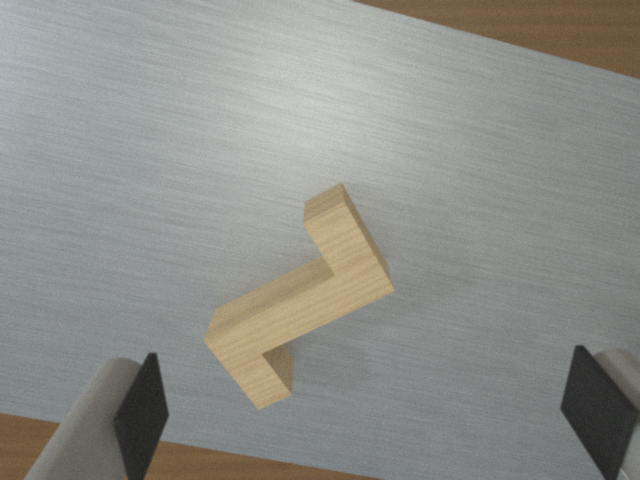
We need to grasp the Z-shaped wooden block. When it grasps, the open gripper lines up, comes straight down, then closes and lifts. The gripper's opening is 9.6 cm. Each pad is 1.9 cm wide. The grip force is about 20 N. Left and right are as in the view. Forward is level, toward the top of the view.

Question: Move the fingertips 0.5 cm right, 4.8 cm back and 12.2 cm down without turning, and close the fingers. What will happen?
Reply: A finger hits the Z-shaped wooden block on the way in.
